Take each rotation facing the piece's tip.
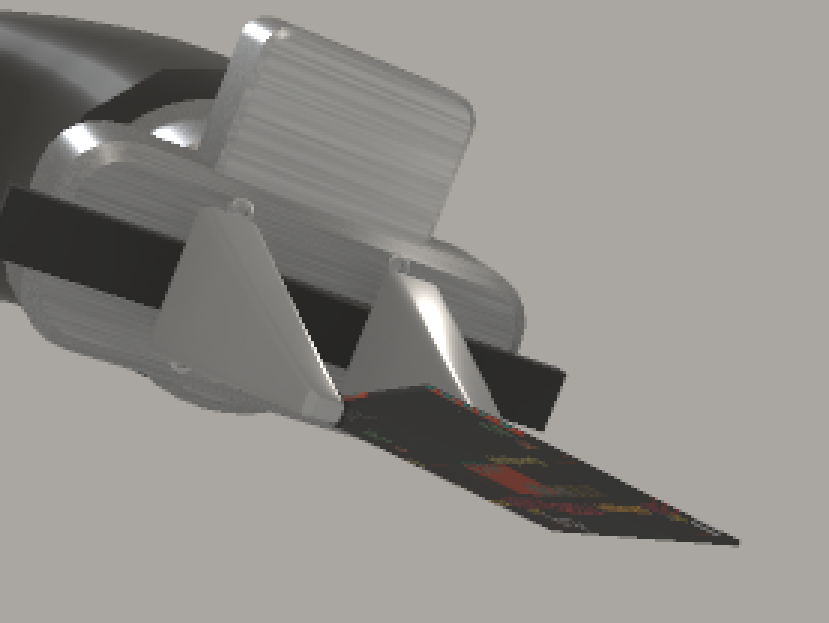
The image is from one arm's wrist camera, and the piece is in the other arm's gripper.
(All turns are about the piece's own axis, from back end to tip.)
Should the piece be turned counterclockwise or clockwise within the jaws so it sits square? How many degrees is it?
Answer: Counterclockwise, 9°
